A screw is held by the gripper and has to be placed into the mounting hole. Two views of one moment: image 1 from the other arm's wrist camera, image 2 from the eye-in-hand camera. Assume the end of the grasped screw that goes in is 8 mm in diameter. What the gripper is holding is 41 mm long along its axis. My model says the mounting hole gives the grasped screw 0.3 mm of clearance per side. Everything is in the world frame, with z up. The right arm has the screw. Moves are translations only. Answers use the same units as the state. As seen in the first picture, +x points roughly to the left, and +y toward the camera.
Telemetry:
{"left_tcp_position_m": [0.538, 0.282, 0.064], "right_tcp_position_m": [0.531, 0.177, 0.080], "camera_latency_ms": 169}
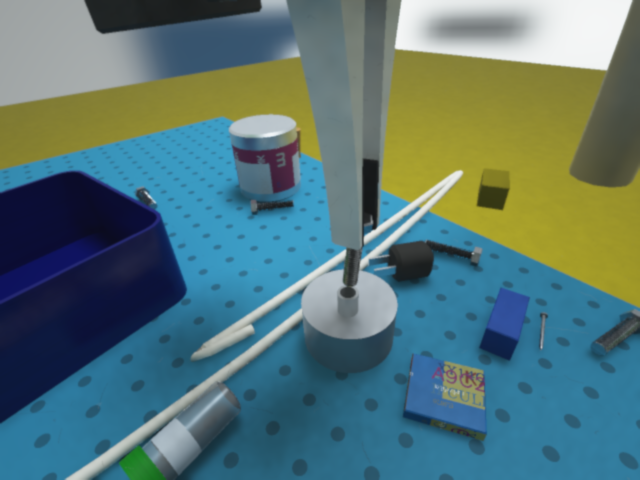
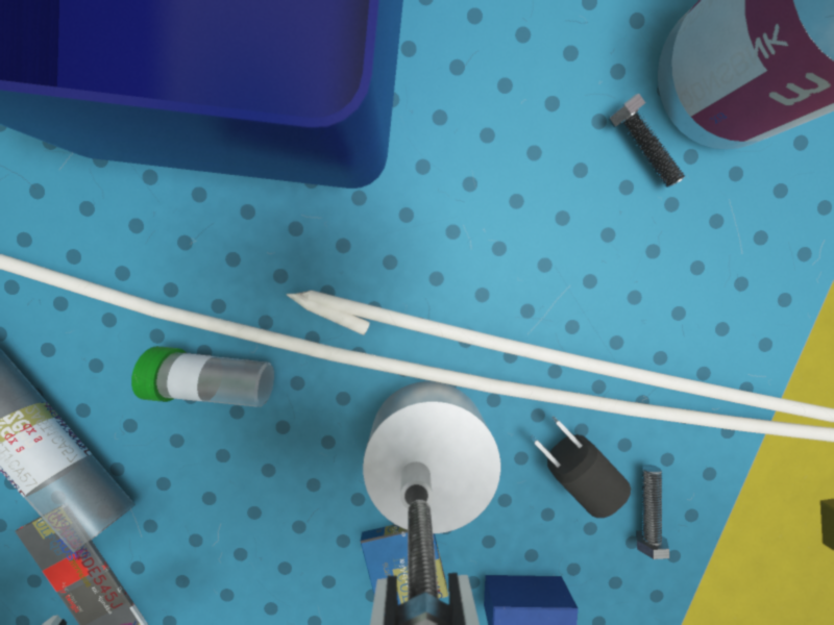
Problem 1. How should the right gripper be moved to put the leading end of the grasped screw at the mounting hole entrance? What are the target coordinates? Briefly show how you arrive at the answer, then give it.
Now at [0.531, 0.177, 0.080]
Move by [0.001, 0.001, -0.007]
x: 0.531 + 0.001 = 0.532
y: 0.177 + 0.001 = 0.178
z: 0.080 - 0.007 = 0.073
Answer: [0.532, 0.178, 0.073]
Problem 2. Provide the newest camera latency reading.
169 ms
